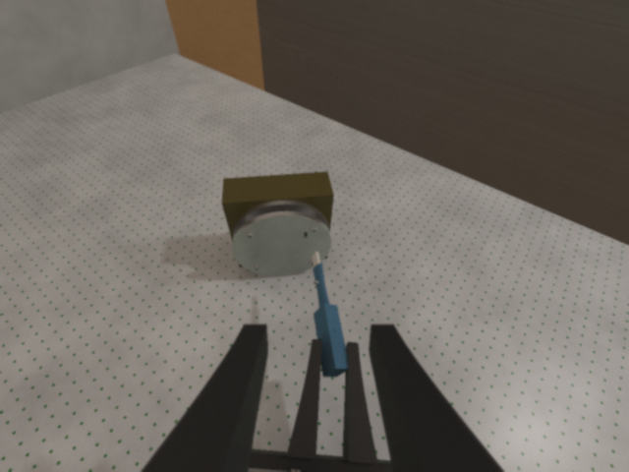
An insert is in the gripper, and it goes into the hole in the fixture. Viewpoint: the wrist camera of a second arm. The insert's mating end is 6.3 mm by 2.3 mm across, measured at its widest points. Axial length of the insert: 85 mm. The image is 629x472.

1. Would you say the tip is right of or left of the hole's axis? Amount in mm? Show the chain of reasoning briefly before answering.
Tip at (315, 254), hole at (305, 234)
Gap along the axis ≈ 25.4 mm
Pushed straight in, it lands at (310, 228)
Its miss has a component of 5.9 px right
Scale that way ≈ 1.24 px/mm
Offset = 5.9 / 1.24 = 4.8 mm
Final answer: right, 4.8 mm

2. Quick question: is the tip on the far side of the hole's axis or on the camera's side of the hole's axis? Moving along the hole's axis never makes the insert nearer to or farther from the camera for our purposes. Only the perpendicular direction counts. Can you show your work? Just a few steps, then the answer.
Tip at (315, 254), hole at (305, 234)
Gap along the axis ≈ 25.4 mm
Pushed straight in, it lands at (310, 228)
Its miss has a component of 5.1 px towards the camera
Scale that way ≈ 0.79 px/mm
Offset = 5.1 / 0.79 = 6.5 mm
Final answer: camera's side

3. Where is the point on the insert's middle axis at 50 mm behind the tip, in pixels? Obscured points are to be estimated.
(326, 316)

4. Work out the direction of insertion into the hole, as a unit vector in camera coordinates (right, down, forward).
[-0.14, -0.77, 0.63]

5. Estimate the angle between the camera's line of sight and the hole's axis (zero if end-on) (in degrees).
51°

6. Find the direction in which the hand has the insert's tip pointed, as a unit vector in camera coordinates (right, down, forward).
[-0.14, -0.77, 0.63]

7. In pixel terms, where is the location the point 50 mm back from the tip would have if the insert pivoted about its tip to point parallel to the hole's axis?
(326, 316)
